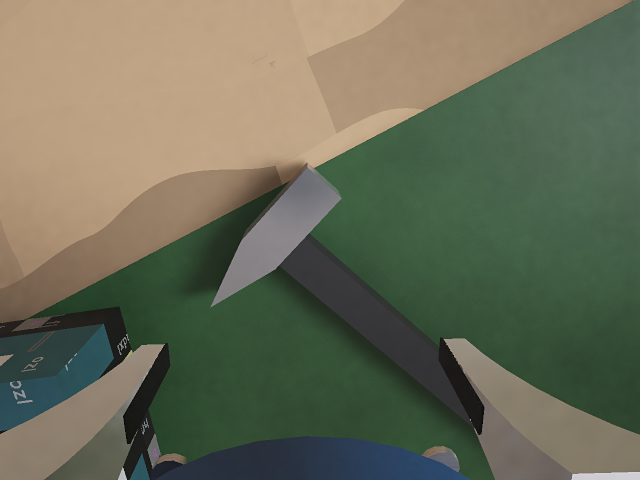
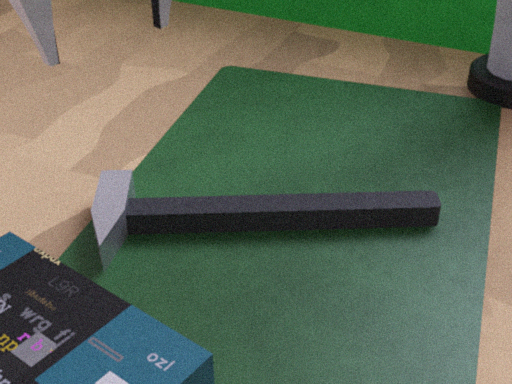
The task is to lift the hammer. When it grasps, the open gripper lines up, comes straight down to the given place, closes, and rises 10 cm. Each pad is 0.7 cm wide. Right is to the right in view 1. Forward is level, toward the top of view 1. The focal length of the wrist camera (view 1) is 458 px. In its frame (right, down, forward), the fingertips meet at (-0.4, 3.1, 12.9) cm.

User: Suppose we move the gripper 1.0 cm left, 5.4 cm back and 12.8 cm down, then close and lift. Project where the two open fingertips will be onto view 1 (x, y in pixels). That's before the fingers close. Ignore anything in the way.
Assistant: (222, 322) and (353, 320)

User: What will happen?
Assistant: A finger hits the hammer on the way in.

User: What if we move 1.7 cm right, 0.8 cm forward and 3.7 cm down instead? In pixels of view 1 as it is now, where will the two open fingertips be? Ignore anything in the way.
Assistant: (245, 277) and (458, 274)

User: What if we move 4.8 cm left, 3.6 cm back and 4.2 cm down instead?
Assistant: (83, 383) and (281, 379)
